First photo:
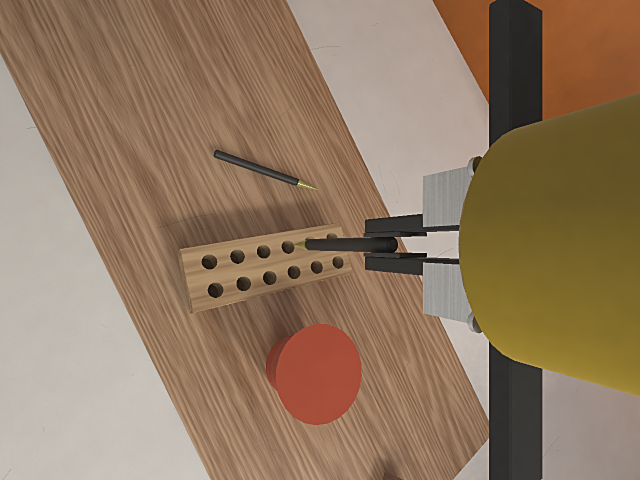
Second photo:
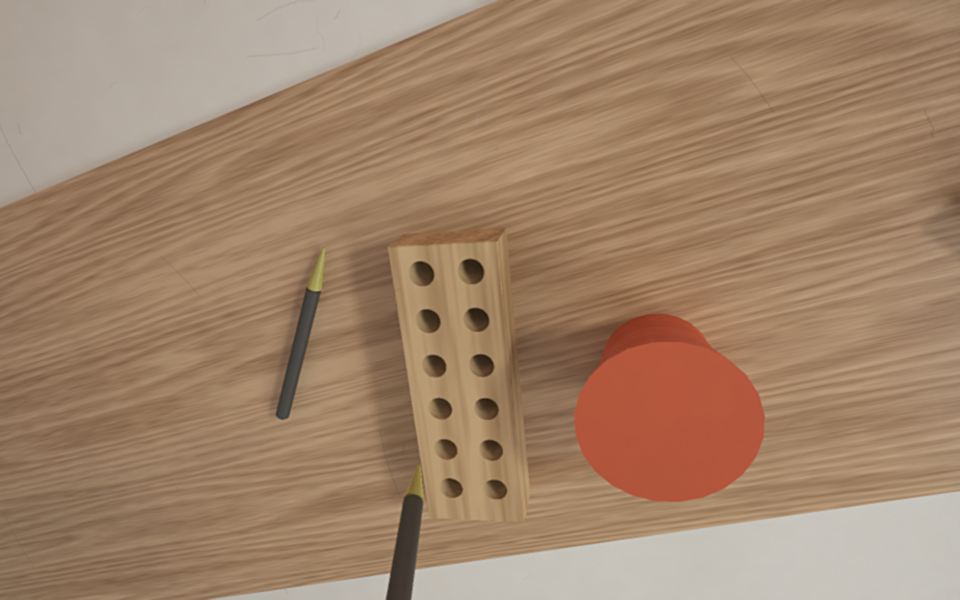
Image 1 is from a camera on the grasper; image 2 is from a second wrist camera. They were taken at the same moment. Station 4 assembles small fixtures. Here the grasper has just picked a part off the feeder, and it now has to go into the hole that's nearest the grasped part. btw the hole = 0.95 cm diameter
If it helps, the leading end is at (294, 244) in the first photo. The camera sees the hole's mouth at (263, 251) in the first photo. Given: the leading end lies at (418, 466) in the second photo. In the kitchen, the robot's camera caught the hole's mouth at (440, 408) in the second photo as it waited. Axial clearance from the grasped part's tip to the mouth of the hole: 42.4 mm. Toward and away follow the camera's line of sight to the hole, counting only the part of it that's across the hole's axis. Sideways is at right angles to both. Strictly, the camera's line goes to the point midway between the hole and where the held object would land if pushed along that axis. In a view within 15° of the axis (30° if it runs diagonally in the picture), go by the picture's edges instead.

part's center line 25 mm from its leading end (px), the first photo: (316, 244)
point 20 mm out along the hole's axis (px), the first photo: (273, 245)
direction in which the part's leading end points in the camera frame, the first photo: [-0.49, 0.00, 0.87]
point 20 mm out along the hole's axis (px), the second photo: (425, 437)
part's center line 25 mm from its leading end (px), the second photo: (411, 517)
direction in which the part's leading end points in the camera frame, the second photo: [-0.01, -0.30, 0.95]
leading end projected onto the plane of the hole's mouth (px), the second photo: (450, 400)
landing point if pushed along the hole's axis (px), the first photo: (270, 257)
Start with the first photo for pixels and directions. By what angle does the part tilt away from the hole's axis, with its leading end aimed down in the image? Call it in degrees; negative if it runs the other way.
-12
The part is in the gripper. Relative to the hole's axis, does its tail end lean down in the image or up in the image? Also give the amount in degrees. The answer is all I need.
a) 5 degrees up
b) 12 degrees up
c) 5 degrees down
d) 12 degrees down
d
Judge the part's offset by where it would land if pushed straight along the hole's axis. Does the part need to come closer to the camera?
Yes.
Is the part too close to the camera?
No.
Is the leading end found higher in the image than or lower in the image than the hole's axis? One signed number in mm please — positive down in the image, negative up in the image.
5.4
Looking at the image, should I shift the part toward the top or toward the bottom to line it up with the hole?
Shift it toward the top of the image.
